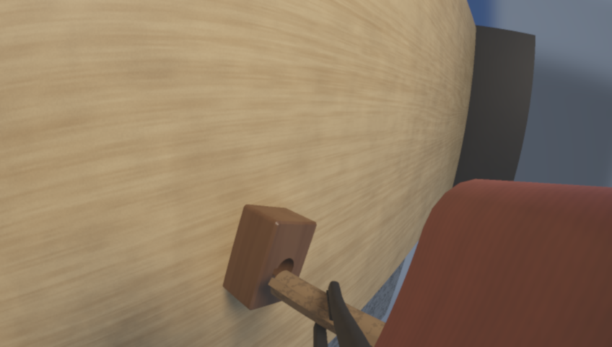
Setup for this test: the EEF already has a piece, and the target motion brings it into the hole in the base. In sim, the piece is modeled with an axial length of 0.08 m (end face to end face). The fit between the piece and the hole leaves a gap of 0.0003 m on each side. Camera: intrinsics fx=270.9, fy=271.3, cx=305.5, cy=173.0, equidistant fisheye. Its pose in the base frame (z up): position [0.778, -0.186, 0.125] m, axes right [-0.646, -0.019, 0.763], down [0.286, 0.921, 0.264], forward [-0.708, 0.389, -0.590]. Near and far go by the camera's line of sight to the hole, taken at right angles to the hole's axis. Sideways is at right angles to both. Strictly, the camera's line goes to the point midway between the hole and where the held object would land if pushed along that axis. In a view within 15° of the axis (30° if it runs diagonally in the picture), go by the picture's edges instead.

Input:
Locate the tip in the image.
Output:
(280, 283)
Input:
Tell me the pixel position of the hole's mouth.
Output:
(284, 270)
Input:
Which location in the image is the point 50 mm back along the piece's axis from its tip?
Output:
(352, 324)
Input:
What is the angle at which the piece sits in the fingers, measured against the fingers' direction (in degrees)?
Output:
55°
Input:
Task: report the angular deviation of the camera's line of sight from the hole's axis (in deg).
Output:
59°
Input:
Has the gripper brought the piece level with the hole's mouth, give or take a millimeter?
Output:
no
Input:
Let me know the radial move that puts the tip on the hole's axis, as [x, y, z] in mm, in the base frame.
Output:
[-14.4, 5.9, 0.0]
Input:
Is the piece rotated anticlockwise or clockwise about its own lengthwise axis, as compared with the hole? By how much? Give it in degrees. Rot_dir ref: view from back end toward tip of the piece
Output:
clockwise, 17°
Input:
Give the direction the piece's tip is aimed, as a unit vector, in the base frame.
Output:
[0.01, 0.02, -1.00]
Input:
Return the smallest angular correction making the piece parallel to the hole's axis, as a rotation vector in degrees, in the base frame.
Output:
[-1, 1, 0]
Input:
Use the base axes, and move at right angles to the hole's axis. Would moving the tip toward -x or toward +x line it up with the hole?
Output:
-x
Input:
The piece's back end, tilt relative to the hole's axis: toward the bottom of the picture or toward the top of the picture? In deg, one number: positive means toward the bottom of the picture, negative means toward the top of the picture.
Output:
-1
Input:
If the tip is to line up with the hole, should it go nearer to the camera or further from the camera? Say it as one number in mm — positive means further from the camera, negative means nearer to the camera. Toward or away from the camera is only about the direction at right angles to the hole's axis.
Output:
+13
